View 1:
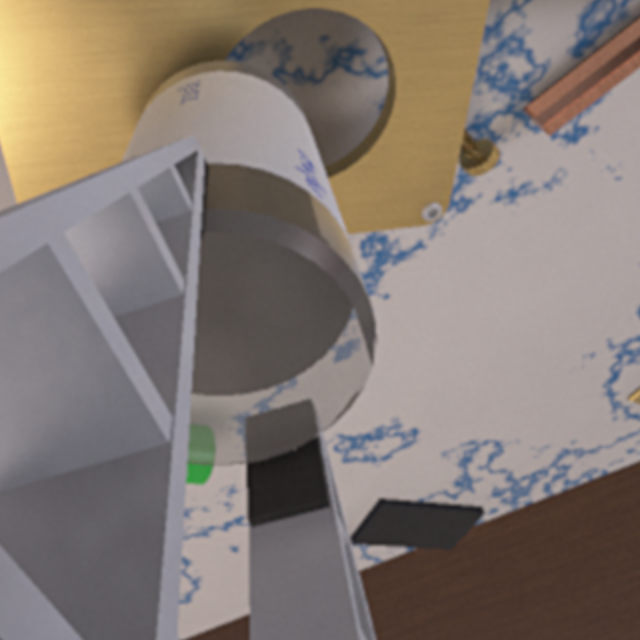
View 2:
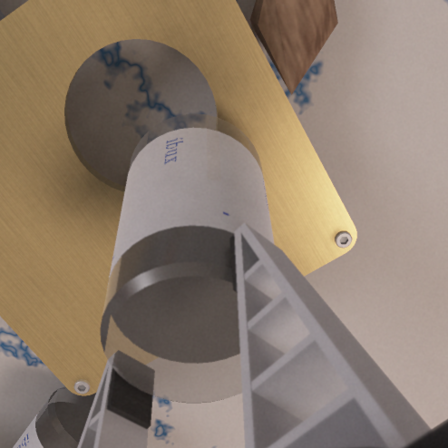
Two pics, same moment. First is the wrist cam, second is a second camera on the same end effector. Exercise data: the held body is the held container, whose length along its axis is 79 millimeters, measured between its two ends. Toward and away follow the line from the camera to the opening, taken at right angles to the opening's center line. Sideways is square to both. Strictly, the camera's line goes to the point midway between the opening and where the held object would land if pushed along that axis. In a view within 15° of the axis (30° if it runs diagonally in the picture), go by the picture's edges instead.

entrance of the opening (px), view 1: [304, 104]
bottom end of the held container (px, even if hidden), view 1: [223, 144]
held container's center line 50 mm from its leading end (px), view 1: [220, 247]
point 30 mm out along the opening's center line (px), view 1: [339, 161]
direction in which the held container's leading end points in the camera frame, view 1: [0.00, -0.45, 0.89]
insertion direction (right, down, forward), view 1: [-0.14, -0.55, 0.82]
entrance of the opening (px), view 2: [141, 121]
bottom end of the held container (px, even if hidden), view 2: [196, 175]
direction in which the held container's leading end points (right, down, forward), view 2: [-0.04, -0.65, 0.76]
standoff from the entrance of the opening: 6.2 mm
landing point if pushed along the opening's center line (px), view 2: [195, 169]
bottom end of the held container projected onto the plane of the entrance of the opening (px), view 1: [220, 133]
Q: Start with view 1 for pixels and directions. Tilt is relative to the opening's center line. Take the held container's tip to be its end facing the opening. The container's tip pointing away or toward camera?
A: away
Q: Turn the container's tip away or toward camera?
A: toward
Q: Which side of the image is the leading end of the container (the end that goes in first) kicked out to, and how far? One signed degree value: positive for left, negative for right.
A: -4.5°
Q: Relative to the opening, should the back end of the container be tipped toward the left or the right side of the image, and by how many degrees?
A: Toward the right side, 4.5 degrees
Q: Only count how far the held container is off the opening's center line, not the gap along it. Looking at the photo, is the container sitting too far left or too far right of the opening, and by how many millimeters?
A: Too far left, 22.1 mm
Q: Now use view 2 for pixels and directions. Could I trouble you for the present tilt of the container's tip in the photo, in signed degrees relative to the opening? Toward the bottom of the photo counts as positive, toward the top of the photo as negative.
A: -10.2°
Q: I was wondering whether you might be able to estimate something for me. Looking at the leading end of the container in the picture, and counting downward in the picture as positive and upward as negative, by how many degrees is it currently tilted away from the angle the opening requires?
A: -10.2°
